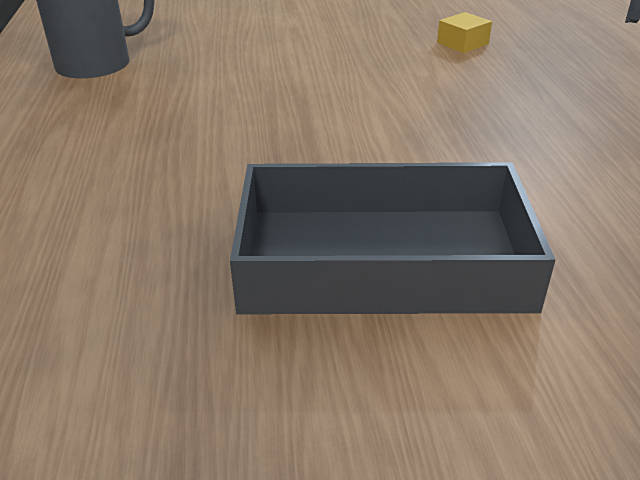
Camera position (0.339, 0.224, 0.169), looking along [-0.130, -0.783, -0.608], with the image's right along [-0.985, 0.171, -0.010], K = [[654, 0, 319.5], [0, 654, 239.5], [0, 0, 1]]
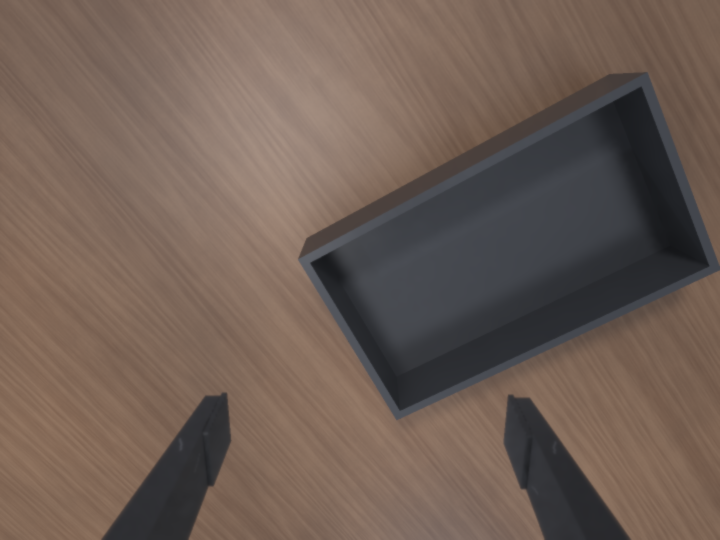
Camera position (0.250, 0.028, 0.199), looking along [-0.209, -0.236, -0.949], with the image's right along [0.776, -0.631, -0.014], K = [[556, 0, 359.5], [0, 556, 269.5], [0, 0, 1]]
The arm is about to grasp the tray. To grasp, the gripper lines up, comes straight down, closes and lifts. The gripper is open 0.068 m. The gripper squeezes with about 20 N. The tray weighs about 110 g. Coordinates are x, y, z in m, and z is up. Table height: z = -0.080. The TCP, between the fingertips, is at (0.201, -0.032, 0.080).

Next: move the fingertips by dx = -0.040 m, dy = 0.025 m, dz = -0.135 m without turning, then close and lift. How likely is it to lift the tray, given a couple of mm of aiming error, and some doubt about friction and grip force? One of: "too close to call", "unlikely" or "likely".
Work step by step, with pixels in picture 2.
Open fingertips: (200, 268) and (341, 269)
Their height above the table: 0.026 m
Way in: clear.
The fingers overlap it by 0.012 m from their tips.
Width at the pads: 0.011 m
Once gripped, the pads press on it about 15° from head-on.
Weight: about 110 g
Center of mass: (496, 249), 0.089 m horizontally from the middle of where it's gripped
The pads can hold that.
Answer: likely
